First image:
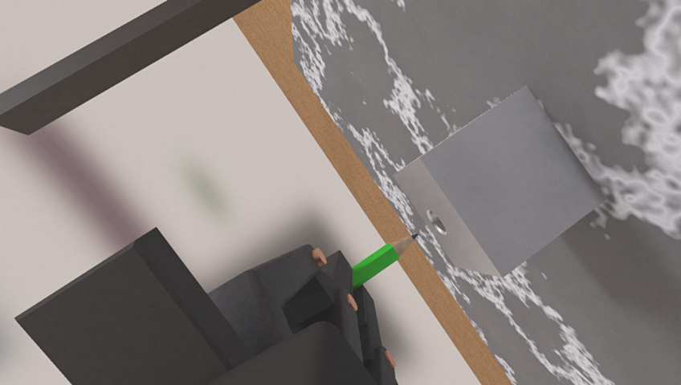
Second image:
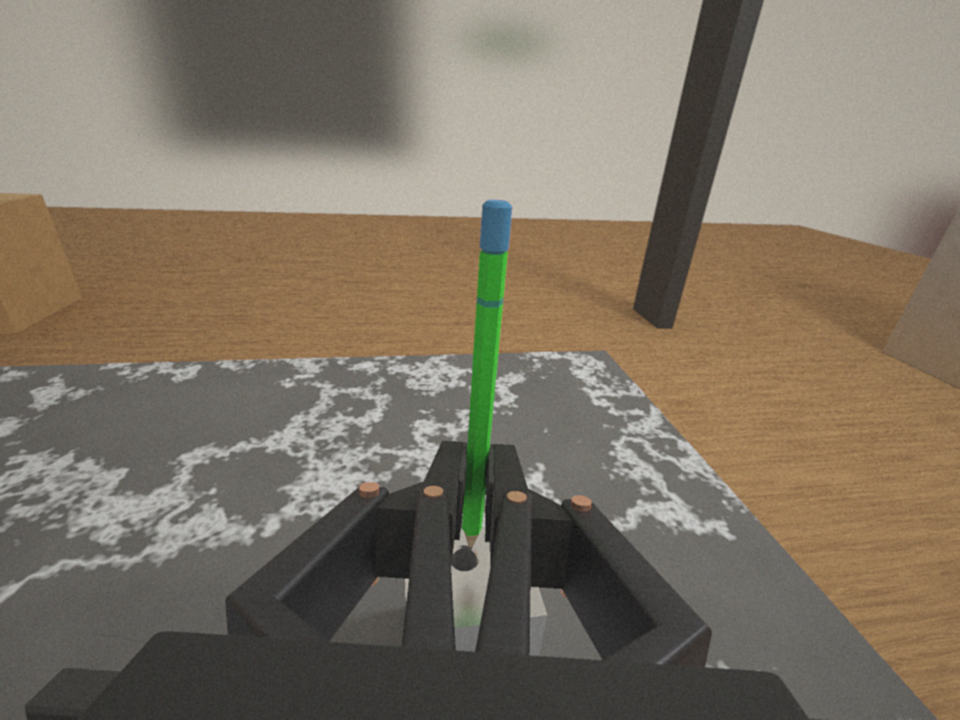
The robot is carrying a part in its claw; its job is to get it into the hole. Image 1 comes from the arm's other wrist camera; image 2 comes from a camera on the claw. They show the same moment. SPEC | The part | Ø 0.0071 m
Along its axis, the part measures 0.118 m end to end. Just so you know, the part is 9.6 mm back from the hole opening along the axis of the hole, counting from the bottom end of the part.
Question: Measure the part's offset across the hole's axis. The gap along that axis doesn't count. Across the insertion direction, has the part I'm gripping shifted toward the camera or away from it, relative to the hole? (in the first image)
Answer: It has shifted toward the camera.
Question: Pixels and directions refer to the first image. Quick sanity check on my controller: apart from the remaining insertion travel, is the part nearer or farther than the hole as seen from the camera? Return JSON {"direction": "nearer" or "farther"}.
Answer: {"direction": "nearer"}
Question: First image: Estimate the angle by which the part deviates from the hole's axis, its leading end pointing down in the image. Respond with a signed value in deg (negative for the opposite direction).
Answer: 1
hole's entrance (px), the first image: (436, 222)
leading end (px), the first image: (417, 234)
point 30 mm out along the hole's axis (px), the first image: (372, 267)
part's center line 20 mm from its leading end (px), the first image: (373, 264)
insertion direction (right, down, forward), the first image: [0.82, -0.55, 0.13]
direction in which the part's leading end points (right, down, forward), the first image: [0.83, -0.54, 0.12]
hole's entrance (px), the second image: (464, 558)
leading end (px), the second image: (470, 550)
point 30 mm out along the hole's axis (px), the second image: (467, 499)
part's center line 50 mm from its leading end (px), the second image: (479, 437)
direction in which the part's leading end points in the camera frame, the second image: [-0.06, 0.89, 0.46]
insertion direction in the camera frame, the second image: [-0.05, 0.88, 0.47]
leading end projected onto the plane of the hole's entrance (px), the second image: (469, 568)
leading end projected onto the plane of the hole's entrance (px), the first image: (438, 219)
